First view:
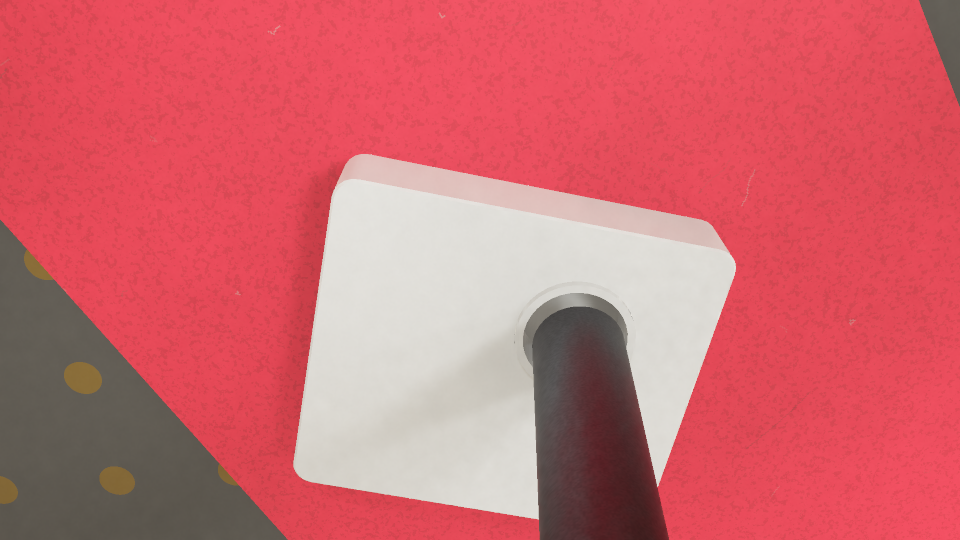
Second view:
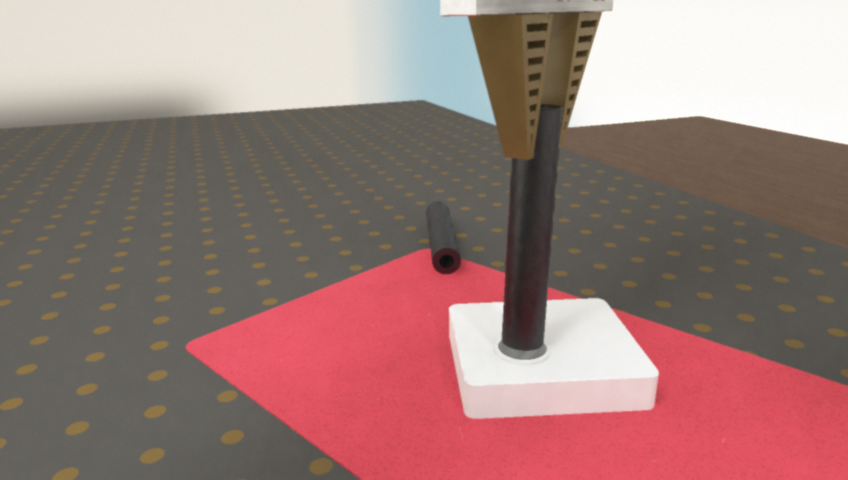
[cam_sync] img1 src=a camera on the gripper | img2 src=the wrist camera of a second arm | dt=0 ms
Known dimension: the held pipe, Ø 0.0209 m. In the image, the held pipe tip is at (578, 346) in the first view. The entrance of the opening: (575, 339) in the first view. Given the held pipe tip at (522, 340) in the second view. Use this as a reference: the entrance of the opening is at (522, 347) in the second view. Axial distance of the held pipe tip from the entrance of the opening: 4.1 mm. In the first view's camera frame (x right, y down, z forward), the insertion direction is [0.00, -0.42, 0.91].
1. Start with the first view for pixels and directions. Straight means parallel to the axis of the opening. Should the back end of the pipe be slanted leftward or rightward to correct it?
It should be slanted rightward.
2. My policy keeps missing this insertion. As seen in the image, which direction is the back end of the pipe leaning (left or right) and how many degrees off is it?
Left, 2.2 degrees
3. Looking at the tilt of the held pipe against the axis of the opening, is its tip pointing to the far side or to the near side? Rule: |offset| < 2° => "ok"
ok
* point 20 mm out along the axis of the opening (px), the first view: (584, 386)
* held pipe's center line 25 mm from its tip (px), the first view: (586, 411)
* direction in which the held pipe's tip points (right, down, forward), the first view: [0.03, -0.44, 0.90]
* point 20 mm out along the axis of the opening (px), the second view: (523, 311)
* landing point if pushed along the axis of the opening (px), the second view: (522, 347)
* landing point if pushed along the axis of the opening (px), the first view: (576, 338)
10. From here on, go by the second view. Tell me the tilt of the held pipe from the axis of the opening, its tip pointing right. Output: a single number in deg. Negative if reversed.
-1.2
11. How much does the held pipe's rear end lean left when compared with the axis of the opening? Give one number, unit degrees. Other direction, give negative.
-1.2
